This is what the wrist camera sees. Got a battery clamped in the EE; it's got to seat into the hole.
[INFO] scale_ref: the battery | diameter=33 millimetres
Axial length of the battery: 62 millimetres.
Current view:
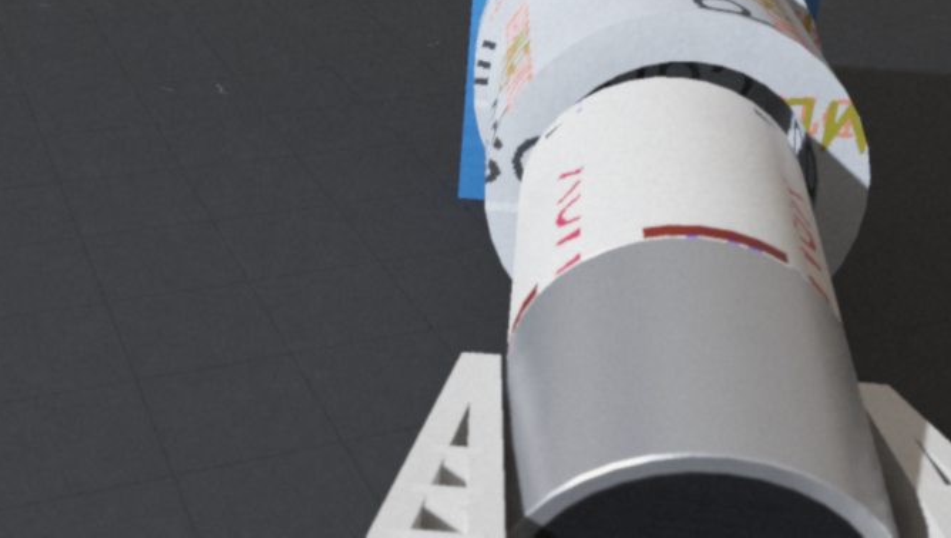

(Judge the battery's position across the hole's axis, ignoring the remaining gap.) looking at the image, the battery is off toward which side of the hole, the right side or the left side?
the left side
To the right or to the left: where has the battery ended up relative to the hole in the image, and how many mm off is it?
To the left, 1.9 mm
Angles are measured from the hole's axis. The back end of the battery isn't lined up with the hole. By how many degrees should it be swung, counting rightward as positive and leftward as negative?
+5°
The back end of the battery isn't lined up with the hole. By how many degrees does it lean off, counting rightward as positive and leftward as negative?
-5°
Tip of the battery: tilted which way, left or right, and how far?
5° to the right
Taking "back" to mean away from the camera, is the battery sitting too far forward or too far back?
too far forward
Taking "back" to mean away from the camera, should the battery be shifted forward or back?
back
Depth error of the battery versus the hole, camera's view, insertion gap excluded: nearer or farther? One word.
nearer
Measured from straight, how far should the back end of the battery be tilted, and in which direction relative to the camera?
6°, toward the camera
